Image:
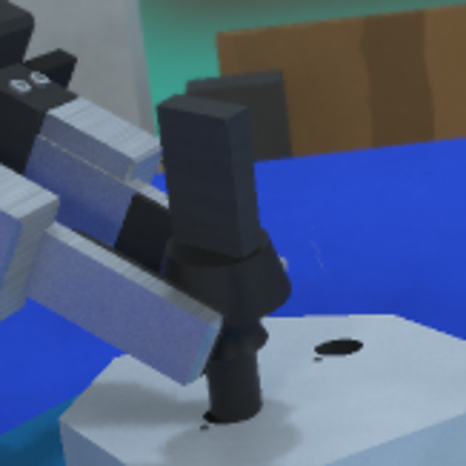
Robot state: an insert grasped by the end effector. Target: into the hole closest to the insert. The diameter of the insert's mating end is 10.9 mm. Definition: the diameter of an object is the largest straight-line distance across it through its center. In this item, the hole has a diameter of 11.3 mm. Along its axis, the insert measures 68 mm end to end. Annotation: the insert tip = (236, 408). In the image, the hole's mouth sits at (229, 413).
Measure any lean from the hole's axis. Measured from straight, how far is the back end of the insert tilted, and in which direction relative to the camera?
11°, toward the camera

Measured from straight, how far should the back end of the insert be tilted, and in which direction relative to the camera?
11°, away from the camera
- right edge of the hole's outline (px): (256, 409)
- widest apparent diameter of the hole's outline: 54 px
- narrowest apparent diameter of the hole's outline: 20 px
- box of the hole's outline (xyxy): [203, 403, 256, 424]
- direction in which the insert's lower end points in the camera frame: [0.08, 0.90, 0.44]
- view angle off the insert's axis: 57°
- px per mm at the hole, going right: 4.8
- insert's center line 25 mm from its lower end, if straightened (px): (222, 294)
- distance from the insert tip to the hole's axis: 2 mm
